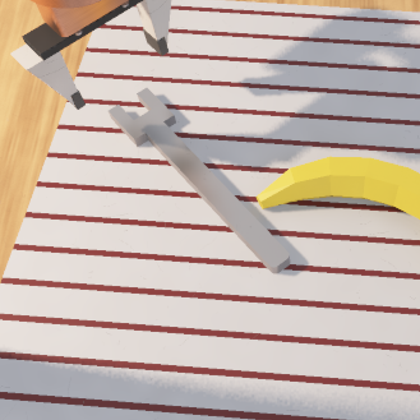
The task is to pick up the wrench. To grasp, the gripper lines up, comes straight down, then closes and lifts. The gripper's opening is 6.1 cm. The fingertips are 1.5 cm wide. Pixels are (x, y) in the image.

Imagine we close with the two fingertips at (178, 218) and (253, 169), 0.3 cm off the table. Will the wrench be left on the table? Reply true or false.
false
